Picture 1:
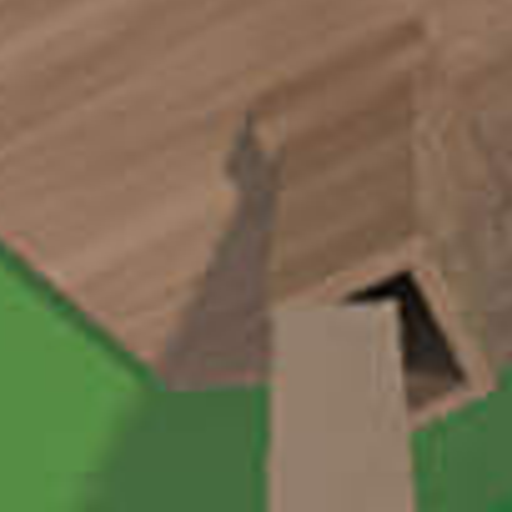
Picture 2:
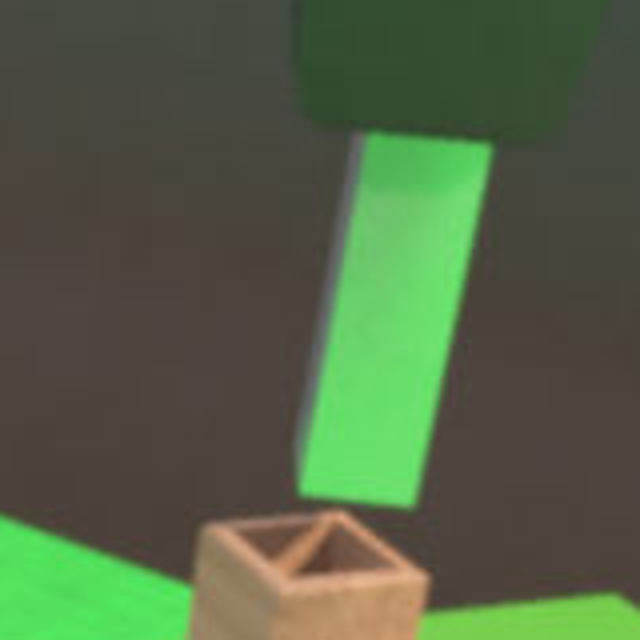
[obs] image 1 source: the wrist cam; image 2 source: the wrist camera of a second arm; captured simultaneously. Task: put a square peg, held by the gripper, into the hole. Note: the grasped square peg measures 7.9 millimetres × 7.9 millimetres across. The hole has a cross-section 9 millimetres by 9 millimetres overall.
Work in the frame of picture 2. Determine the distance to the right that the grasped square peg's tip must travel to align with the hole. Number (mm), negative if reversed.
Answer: -1.9

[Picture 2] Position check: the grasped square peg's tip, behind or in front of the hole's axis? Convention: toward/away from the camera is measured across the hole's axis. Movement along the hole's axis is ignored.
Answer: Behind

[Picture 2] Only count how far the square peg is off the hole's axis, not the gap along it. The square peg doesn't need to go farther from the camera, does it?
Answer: No, it doesn't.

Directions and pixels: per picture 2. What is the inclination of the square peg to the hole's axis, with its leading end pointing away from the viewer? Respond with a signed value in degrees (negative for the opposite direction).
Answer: +2.5

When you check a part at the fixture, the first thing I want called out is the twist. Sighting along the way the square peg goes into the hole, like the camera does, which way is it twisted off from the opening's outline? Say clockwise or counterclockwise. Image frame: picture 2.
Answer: clockwise

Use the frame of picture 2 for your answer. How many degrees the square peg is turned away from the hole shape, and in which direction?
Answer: 25.9° clockwise

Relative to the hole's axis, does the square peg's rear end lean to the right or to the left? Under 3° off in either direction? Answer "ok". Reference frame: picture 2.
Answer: ok
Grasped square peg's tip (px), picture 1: (337, 365)
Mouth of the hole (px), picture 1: (381, 354)
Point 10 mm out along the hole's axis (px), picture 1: (380, 453)
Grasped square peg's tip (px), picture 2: (352, 476)
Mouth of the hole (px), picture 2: (313, 548)
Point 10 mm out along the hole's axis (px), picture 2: (335, 418)
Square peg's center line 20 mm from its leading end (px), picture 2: (407, 208)
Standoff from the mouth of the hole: 4.7 mm
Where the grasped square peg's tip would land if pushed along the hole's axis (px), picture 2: (342, 536)
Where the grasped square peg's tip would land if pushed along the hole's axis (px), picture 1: (339, 322)
